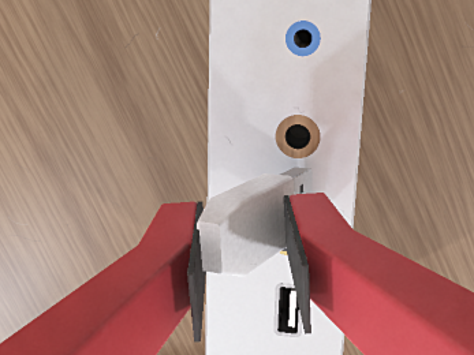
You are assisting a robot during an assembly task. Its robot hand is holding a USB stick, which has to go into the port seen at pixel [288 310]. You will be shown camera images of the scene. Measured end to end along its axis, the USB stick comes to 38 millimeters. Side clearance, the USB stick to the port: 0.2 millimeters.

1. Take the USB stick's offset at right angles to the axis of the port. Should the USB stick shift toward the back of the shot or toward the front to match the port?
Toward the back

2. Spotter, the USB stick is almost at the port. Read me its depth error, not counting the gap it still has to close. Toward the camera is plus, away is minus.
+31.5 mm

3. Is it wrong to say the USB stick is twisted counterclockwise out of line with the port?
No

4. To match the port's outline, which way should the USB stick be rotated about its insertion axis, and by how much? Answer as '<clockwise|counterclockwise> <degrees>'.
clockwise 5

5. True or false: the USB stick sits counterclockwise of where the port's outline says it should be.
True.

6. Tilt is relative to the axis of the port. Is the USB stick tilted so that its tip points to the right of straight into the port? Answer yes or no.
yes

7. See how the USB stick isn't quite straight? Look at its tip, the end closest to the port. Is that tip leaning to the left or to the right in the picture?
Right

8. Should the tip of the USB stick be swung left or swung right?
It should be swung left.
